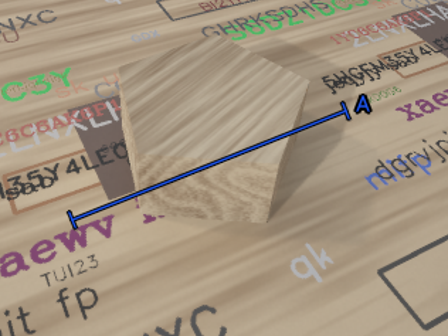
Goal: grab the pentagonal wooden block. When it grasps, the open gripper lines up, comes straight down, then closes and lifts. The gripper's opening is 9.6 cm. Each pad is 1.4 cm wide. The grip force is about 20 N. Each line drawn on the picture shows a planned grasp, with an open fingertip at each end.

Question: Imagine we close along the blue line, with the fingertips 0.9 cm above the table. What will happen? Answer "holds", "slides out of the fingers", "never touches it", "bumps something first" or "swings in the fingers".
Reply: holds
